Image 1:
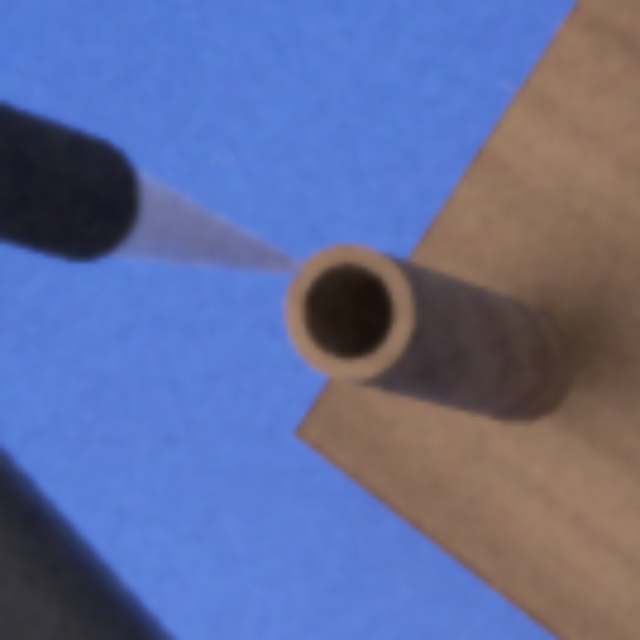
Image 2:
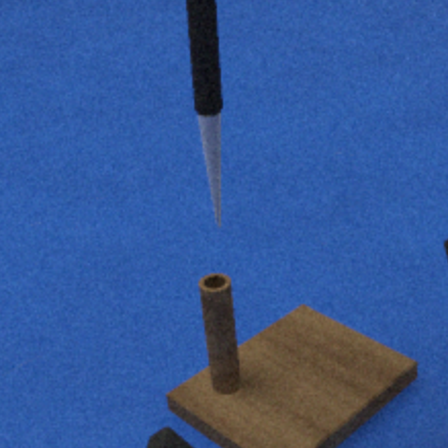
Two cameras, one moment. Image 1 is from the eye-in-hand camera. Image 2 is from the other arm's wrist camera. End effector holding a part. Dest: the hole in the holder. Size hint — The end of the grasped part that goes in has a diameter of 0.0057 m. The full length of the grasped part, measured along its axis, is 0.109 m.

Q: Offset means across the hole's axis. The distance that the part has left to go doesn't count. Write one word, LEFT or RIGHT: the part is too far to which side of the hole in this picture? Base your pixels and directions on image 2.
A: RIGHT
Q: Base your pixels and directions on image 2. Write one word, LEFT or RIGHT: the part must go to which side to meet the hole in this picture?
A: LEFT
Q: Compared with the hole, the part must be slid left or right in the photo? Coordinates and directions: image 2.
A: Left
